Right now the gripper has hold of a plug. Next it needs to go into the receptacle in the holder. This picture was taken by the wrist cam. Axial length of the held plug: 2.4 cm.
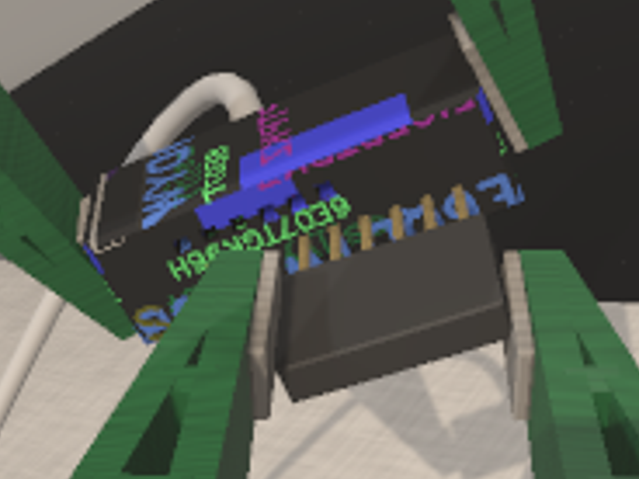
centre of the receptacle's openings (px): [253, 219]
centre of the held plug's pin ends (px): [380, 215]
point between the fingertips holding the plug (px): [391, 284]
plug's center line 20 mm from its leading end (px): [392, 328]
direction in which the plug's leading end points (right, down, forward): [-0.06, -0.51, 0.86]
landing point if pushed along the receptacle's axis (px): [376, 192]
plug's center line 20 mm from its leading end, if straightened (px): [402, 326]
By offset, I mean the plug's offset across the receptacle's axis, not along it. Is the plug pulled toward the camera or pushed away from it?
pulled
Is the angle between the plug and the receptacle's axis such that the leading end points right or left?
right
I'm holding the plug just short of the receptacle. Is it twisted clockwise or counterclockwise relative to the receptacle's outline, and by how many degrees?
Clockwise, 2.3 degrees.
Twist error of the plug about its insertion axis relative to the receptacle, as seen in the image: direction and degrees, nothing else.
clockwise 2.3°
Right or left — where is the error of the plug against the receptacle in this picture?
Right
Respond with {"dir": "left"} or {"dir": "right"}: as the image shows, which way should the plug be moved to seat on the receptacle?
{"dir": "left"}
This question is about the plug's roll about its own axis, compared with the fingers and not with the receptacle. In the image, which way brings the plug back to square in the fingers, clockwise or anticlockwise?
clockwise
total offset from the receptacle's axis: 14.1 mm
